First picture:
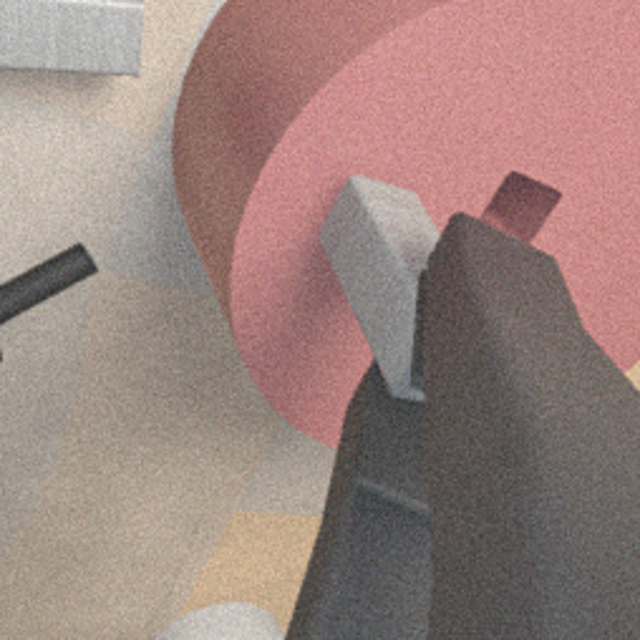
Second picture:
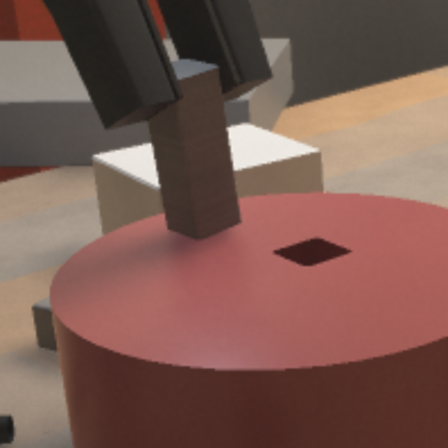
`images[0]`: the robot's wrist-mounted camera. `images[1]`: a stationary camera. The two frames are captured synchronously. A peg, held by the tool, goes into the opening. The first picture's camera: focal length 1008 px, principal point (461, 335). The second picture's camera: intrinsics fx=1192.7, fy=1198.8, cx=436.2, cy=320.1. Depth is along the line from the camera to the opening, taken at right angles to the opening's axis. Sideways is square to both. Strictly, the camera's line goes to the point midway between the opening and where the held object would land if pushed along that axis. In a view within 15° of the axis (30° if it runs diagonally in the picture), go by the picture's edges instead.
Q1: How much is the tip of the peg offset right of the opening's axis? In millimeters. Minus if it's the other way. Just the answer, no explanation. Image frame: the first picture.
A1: -18.7

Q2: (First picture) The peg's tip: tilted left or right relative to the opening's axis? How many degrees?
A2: 4 degrees right

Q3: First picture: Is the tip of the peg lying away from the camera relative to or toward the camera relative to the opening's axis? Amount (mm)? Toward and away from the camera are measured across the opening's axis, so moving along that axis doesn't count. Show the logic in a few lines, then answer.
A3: The first picture: tip at (367, 216), opening at (517, 212)
The second picture: tip at (204, 225), opening at (312, 251)
Let g be the gap along the axis, d the offset away from the first picture's camera, and s the offset to the right in the first picture
s ≈ -18.7 mm
In the first picture it looks -14.6 mm out along the axis: 0.67 g + 0.74 d + 0.06 s = -14.6
In the second picture it looks 7.0 mm out along the axis: 0.94 g - 0.35 d + 0.08 s = 7.0
Solving: g = 1.7 mm, d = -19.7 mm
So: 19.7 mm toward

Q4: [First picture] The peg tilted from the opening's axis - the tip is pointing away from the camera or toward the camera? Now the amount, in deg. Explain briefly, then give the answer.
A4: If it were straight, the peg would be seen about 37° from end-on
It's seen about 40° from end-on
Its rear end leans 40 - 37 = 3° away from the camera, so its tip points toward the camera
So: 3 degrees toward
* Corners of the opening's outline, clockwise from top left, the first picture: (510, 168), (564, 193), (524, 253), (469, 232)
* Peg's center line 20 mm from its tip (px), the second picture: (189, 135)
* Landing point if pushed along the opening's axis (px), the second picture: (205, 232)
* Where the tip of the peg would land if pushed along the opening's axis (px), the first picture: (363, 210)

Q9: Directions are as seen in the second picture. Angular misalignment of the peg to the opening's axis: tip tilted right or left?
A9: Right

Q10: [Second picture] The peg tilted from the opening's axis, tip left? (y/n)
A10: No

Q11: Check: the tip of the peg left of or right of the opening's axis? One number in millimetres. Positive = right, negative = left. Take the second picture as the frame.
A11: -21.8

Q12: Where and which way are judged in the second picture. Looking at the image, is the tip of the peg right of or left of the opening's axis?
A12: Left
